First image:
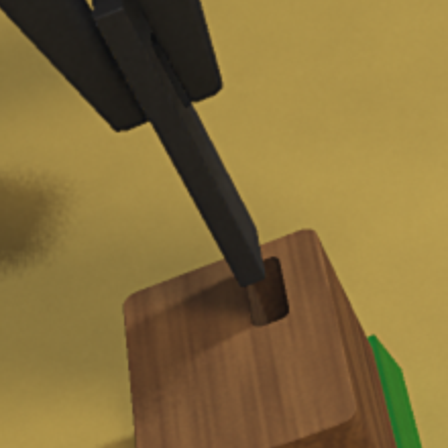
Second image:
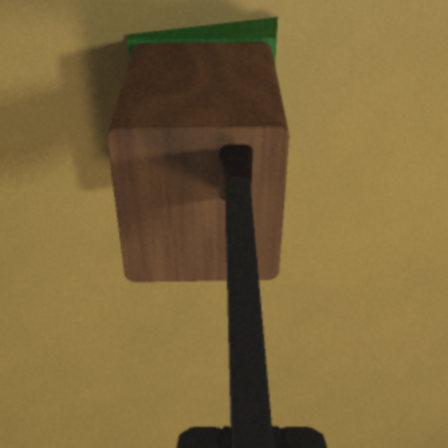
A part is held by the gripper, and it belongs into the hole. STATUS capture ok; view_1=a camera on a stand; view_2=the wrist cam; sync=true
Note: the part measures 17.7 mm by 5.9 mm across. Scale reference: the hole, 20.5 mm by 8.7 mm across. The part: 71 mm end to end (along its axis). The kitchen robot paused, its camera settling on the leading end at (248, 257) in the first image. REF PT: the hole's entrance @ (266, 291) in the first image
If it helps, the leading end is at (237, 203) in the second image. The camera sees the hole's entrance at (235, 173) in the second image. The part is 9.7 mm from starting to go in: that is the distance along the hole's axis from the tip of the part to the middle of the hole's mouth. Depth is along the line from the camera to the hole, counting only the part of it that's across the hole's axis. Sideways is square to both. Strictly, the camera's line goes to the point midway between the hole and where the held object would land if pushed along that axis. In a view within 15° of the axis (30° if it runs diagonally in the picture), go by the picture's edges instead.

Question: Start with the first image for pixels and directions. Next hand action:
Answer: It's lined up and straight, so guide it straight in.
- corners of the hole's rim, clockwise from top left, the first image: (242, 267), (278, 254), (290, 315), (252, 329)
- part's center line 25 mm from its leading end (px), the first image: (203, 171)
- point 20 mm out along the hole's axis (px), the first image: (231, 226)
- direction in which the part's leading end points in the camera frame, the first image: [0.31, 0.62, 0.72]
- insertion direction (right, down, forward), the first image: [0.31, 0.62, 0.72]
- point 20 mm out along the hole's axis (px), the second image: (239, 245)
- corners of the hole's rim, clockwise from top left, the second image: (219, 144), (253, 144), (251, 200), (219, 201)
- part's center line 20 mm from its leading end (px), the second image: (242, 288)
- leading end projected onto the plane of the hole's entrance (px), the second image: (235, 171)
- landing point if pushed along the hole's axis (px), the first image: (265, 288)
